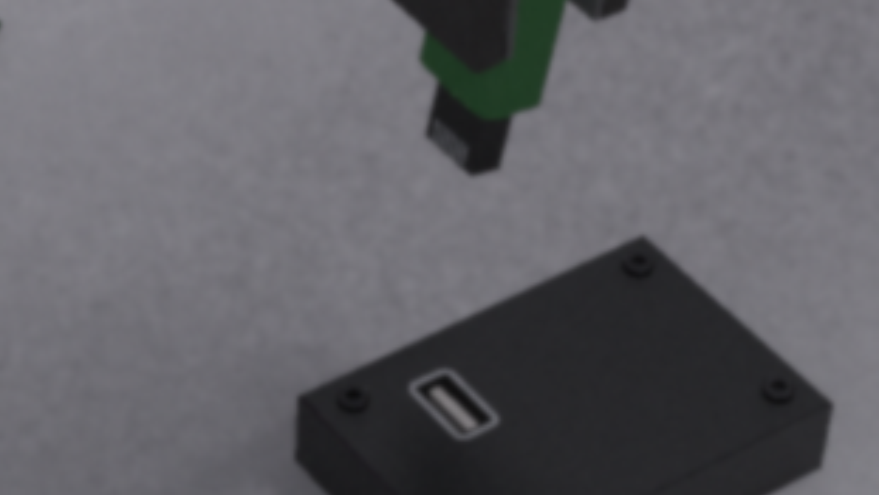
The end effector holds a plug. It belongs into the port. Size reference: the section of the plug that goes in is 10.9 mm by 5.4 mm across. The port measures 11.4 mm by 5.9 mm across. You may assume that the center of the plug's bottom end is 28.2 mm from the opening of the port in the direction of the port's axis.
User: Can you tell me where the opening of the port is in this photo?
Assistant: (453, 404)
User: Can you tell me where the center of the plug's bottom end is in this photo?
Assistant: (462, 152)
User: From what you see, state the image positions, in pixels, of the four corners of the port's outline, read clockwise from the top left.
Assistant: (411, 387), (446, 371), (496, 420), (461, 437)
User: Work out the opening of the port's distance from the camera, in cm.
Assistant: 46.3 cm
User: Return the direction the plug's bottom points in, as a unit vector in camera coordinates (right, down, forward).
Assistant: [-0.14, 0.79, 0.60]
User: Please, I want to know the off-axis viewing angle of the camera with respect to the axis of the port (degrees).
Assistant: 45
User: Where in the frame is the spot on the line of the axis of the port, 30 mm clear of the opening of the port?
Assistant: (467, 242)
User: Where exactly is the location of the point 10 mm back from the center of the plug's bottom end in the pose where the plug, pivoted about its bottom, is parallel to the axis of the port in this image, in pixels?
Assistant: (466, 95)
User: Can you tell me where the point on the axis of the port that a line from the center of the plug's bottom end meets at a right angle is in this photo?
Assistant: (466, 252)
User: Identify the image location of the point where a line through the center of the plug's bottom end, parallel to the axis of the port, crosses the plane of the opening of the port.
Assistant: (449, 303)
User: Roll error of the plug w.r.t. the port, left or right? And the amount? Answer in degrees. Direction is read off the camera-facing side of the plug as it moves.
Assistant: 0°
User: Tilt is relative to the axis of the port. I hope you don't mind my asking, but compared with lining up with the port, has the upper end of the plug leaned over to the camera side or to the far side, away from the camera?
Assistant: Far side
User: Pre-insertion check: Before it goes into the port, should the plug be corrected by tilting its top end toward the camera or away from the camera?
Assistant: Its top end should be tilted 6° toward the camera.
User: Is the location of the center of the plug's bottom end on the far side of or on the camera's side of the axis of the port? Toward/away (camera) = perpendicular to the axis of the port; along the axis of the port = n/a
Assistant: far side
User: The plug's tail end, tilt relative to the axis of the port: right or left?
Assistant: right
